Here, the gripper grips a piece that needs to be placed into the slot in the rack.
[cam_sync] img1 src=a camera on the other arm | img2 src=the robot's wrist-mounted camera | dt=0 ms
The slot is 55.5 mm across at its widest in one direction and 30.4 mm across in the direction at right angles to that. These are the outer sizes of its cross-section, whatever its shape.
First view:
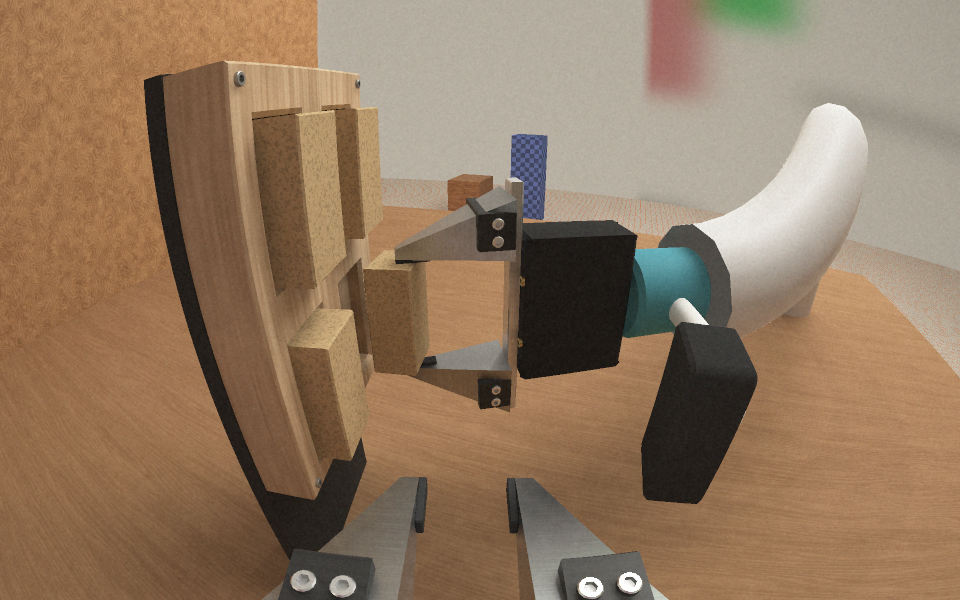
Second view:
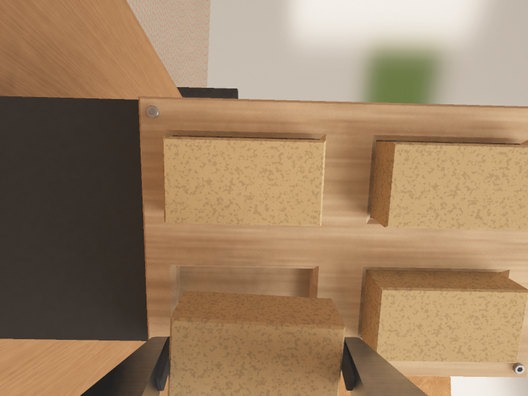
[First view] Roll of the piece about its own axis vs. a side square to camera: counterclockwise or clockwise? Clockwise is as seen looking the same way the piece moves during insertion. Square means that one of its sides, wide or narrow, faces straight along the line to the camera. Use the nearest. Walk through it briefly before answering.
Across its leading end, its midline runs from x=373, y=260 to x=383, y=356
Square to the camera, that would run from x=381, y=258 to x=375, y=363
So it's rolled about 25° counterclockwise
Answer: Counterclockwise
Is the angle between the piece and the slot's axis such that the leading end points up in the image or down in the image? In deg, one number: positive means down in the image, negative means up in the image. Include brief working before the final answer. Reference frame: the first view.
Leading end at x=378, y=310
20 mm back along its center line: x=416, y=312
If it were straight, that would be at x=416, y=312
The difference has a component of 0.7 px down in the image
At about 2.02 px/mm, that's 0.7 / 2.02 = 0.3 mm
Its rear end leans asin(0.3 / 20) = 1° that way, so its leading end points up in the image
Answer: -1
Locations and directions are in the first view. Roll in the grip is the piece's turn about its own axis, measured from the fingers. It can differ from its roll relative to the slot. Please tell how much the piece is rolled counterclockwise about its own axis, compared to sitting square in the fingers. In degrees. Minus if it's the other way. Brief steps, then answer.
Across its leading end, its midline runs from x=373, y=260 to x=383, y=356
Square in the fingers, that would run from x=372, y=261 to x=383, y=354
So it's rolled about 3° clockwise
Answer: -3
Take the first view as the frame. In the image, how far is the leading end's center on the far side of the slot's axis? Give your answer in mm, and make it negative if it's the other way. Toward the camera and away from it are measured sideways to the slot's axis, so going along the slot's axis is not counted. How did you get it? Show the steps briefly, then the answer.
The first view: leading end at x=378, y=310, slot at x=357, y=324
The second view: leading end at x=256, y=331, slot at x=243, y=304
Let g be the gap along the axis, d the offset away from the first view's camera, and s the offset downward in the first view
s ≈ -7.2 mm
In the first view it looks 10.4 mm out along the axis: 0.94 g + 0.33 d + 0.01 s = 10.4
In the second view it looks 9.1 mm out along the axis: 0.47 g + 0.81 d - 0.35 s = 9.1
Solving: g = 10.4 mm, d = 2.1 mm
Answer: 2.1
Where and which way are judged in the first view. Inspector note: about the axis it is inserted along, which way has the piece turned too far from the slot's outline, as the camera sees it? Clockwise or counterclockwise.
clockwise
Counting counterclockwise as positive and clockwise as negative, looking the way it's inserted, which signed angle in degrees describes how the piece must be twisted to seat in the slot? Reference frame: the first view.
3°
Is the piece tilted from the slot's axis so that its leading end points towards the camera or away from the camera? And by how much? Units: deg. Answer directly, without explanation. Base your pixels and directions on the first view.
3° away
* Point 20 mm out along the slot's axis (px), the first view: x=394, y=325
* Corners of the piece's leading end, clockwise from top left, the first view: x=362, y=269, x=382, y=252, x=391, y=343, x=374, y=370
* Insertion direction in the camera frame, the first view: [-1.00, -0.04, 0.06]
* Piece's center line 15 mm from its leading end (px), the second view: x=255, y=354
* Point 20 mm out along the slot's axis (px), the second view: x=240, y=332
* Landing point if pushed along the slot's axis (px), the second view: x=256, y=316
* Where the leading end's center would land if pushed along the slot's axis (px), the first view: x=359, y=309
